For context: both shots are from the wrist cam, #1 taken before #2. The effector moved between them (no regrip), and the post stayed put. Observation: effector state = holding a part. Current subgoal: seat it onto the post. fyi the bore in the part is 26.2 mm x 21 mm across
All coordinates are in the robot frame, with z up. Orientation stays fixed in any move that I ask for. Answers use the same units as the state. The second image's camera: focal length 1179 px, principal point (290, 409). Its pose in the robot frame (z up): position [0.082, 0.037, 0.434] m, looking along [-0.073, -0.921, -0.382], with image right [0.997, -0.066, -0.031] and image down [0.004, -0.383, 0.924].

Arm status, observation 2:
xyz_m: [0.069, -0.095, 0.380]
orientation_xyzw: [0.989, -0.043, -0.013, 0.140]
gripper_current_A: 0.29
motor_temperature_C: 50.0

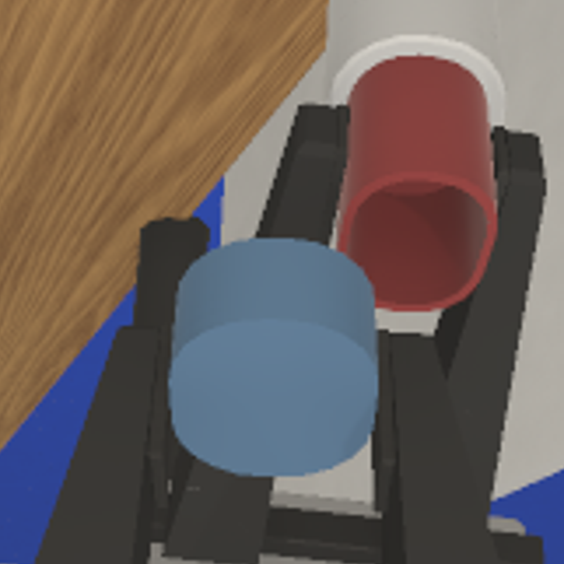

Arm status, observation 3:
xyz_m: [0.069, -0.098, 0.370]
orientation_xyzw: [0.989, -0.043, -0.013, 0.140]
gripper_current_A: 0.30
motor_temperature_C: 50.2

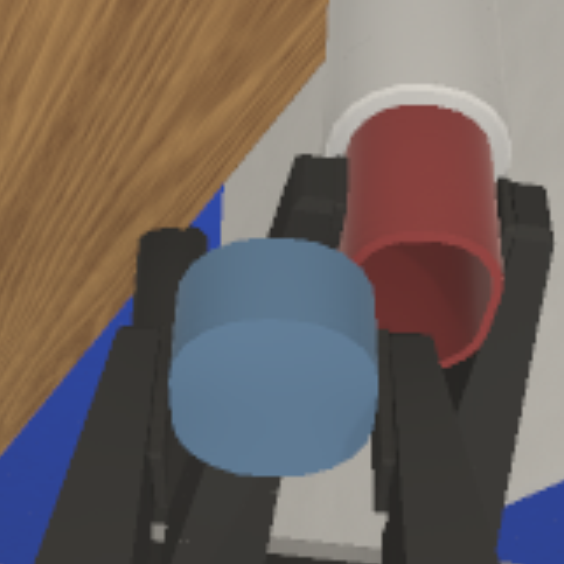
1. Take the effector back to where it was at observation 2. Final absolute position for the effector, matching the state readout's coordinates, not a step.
[0.069, -0.095, 0.380]
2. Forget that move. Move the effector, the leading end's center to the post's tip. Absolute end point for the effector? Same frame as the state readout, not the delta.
[0.087, -0.097, 0.368]
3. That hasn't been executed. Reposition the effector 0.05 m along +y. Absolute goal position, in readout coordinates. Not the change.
[0.069, -0.048, 0.370]
